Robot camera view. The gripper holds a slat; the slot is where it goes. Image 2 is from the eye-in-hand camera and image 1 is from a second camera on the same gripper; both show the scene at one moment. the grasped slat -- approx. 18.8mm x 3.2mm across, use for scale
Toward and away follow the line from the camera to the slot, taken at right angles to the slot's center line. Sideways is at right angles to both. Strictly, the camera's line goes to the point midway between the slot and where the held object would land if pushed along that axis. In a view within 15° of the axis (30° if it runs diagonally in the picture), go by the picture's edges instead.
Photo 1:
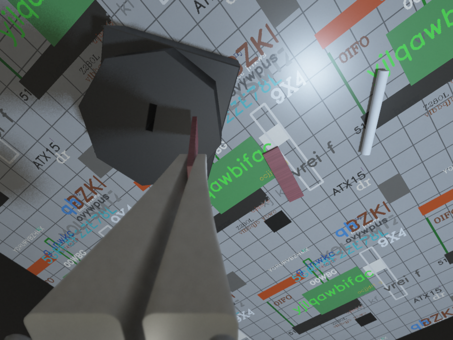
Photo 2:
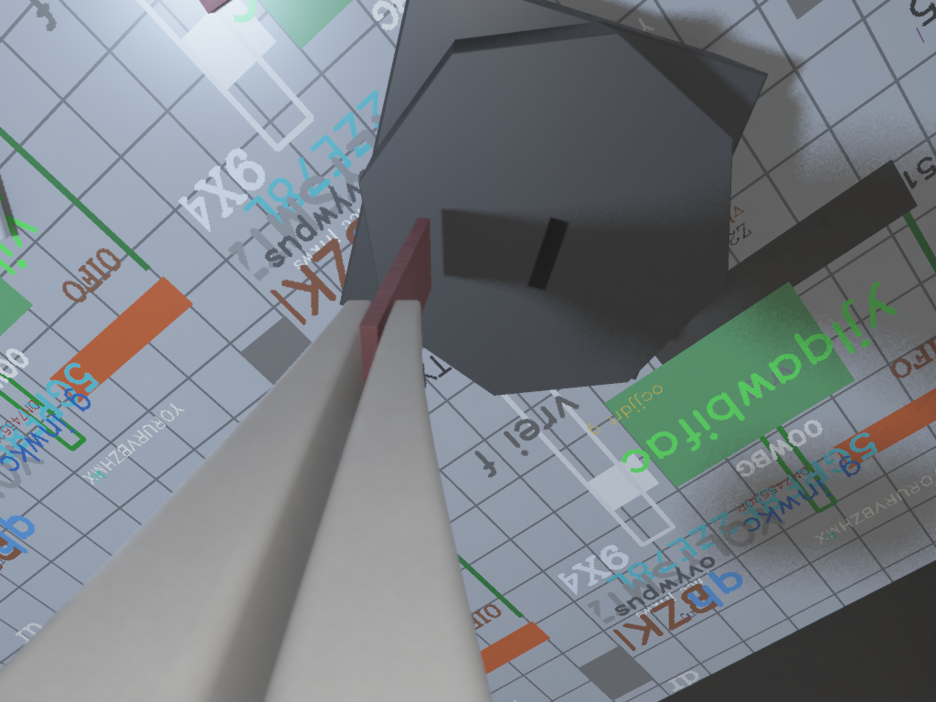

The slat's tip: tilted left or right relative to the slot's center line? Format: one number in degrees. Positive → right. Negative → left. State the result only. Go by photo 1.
-4.7
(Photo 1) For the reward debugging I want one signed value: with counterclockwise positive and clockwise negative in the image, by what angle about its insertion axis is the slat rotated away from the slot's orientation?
15.8°
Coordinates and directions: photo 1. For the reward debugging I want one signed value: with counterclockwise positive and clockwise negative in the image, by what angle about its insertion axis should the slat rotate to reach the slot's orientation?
-15.8°
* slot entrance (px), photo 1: (150, 117)
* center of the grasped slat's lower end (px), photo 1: (195, 129)
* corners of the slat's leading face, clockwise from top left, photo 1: (192, 116), (196, 116), (198, 141), (193, 141)
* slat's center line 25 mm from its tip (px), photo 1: (194, 143)
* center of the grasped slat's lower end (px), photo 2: (424, 253)
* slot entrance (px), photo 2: (548, 255)
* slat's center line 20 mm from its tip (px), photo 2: (413, 278)
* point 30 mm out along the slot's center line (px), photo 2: (558, 297)
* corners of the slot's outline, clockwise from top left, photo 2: (551, 218), (568, 223), (545, 290), (528, 286)
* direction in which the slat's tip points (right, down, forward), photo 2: [0.07, -0.42, 0.91]
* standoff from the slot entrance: 11.7 mm
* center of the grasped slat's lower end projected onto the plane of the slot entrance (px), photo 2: (427, 238)
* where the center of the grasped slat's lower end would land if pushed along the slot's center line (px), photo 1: (196, 124)
